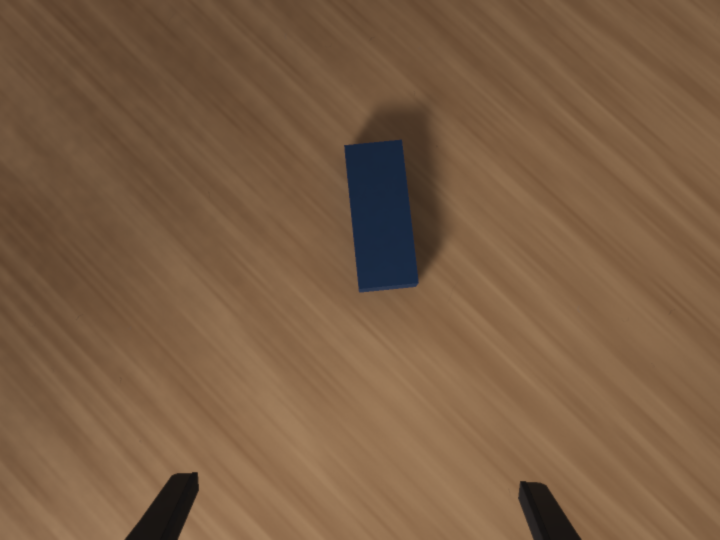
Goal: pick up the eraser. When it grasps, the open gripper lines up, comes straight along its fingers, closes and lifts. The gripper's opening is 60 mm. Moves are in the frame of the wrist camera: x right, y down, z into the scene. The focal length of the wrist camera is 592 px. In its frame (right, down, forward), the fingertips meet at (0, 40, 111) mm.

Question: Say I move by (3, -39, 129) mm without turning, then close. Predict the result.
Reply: It's held firmly, and lifts cleanly.
